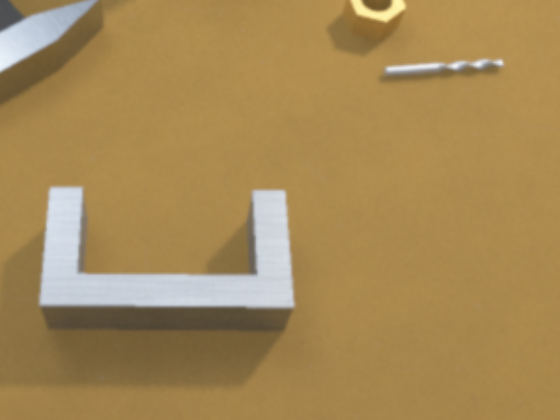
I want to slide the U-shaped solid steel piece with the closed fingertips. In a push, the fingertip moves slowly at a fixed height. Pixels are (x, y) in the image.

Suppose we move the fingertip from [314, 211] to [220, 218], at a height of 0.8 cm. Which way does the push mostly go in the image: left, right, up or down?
left

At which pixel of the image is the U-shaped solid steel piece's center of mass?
[167, 276]

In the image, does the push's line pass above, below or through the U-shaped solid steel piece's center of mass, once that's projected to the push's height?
Above it

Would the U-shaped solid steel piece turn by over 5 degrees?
Yes.
